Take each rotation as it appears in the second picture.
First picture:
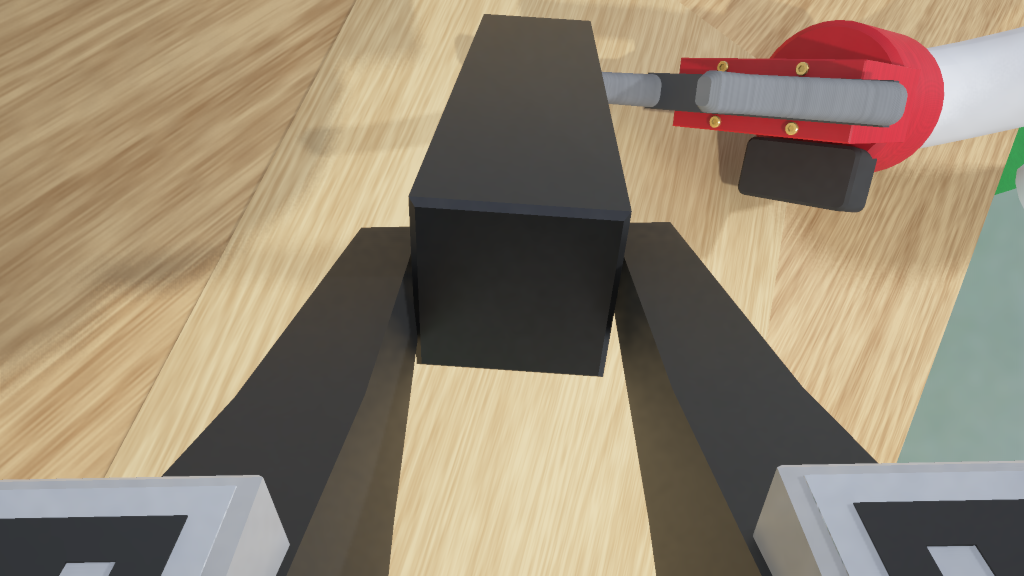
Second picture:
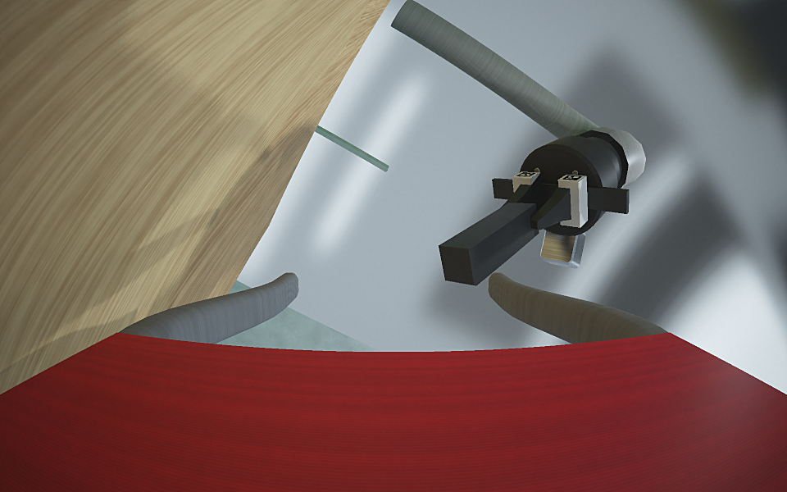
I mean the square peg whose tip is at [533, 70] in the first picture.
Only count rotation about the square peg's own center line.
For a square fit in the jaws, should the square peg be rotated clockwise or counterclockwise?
clockwise
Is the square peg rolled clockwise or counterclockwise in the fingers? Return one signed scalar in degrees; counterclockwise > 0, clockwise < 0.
3.8
